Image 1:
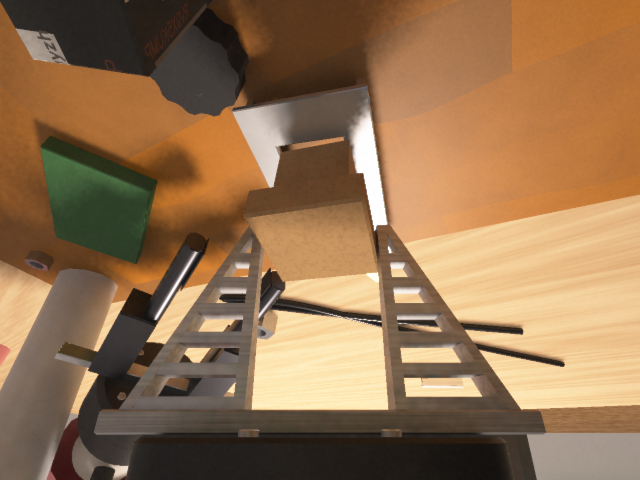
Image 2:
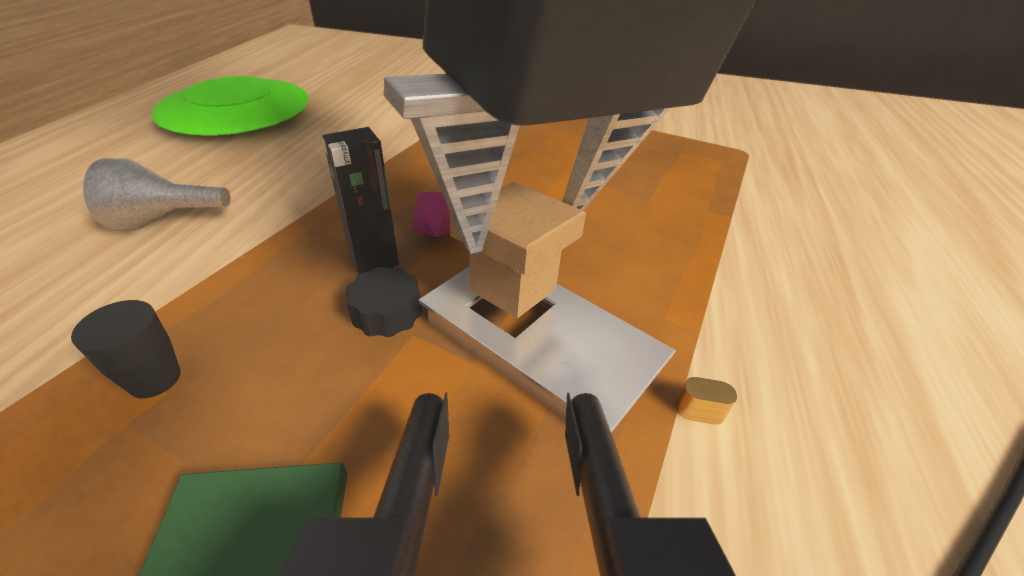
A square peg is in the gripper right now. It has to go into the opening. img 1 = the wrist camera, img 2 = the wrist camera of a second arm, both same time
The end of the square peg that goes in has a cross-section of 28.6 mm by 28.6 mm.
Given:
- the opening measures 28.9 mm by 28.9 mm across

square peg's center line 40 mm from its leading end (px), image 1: (317,242)
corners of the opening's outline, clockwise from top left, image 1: (277,147), (343,138), (355,189), (297,195)
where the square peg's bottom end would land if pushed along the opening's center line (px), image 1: (323,165)
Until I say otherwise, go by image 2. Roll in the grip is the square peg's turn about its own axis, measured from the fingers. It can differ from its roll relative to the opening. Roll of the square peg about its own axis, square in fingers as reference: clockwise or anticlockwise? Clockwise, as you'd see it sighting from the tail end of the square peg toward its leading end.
anticlockwise
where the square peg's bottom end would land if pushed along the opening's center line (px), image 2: (512,298)
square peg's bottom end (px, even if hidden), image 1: (322,171)
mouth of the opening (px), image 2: (511,304)
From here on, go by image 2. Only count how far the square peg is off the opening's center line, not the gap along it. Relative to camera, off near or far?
Far
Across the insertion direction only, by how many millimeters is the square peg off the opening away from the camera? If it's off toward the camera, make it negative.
+4 mm
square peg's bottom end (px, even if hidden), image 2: (512,291)
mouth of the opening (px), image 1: (318,169)
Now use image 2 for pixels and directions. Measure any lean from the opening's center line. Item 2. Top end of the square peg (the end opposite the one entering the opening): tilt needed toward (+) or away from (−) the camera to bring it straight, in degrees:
4°
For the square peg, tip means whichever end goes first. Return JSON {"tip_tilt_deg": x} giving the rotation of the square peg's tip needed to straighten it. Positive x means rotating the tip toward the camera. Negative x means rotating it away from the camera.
{"tip_tilt_deg": -4}
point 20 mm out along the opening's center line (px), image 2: (513,271)
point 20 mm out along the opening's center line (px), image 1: (312,201)
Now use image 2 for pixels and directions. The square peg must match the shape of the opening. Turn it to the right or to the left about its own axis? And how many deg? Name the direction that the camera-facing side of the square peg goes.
0°
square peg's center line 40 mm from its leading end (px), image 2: (518,215)
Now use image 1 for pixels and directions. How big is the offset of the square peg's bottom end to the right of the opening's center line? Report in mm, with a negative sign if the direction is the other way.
2
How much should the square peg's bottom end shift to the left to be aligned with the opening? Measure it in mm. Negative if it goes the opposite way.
2
